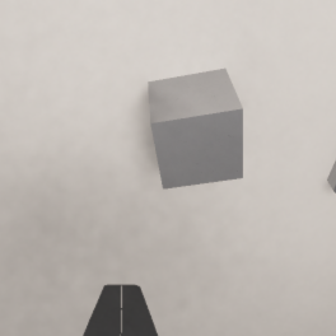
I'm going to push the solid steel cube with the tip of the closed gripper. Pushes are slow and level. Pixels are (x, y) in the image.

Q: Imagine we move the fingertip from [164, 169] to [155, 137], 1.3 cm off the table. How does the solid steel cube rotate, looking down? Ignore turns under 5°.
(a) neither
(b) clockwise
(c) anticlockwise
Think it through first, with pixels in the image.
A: In the image, it goes mostly up.
The center of mass is at [194, 128]. Projected to the push's height, it's at [191, 118].
The push's line passes left of the center of mass.
Pushing up, left of the center of mass, turns it clockwise.
Answer: b
